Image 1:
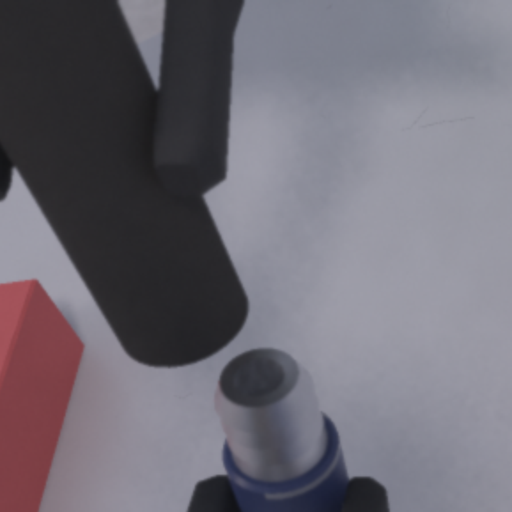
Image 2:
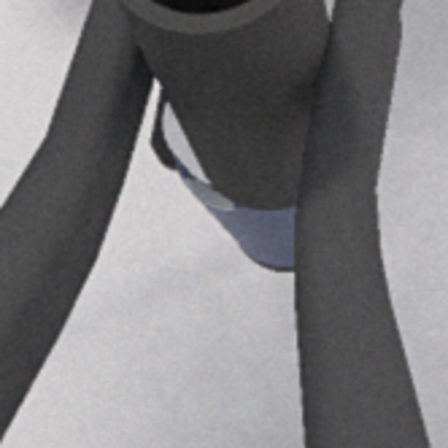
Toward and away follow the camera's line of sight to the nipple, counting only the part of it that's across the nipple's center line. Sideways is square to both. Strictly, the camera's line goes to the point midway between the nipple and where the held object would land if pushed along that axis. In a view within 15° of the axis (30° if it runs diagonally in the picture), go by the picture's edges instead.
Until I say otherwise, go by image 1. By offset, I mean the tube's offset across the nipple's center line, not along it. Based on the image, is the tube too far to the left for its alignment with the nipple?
Yes
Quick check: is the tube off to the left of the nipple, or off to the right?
It's off to the left.
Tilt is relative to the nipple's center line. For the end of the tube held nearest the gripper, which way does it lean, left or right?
left
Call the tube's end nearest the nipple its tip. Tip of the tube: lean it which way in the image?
Left
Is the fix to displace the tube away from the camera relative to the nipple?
No
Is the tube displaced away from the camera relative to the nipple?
Yes
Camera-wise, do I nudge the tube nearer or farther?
nearer
